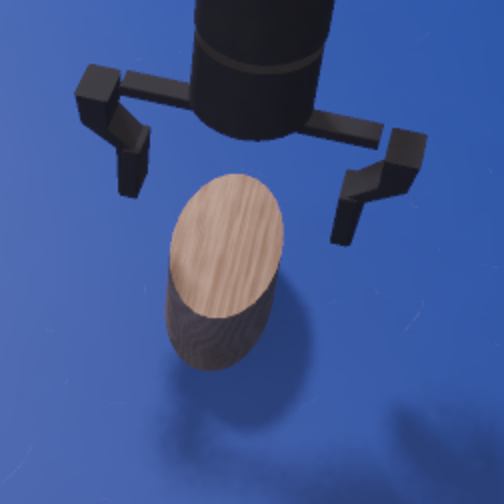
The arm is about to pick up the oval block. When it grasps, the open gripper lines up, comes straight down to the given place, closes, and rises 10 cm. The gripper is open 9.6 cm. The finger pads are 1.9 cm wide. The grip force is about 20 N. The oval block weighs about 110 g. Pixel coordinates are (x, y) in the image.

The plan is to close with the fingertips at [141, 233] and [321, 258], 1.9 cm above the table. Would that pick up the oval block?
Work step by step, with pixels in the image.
Way in: clear.
The fingers overlap it by 2.2 cm from their tips.
Width at the pads: 5.3 cm
Once gripped, the pads press on it head-on.
Weight: about 110 g
Center of mass: [223, 270], 2.0 cm horizontally from the middle of where it's gripped
The pads can hold that.
Answer: Yes.
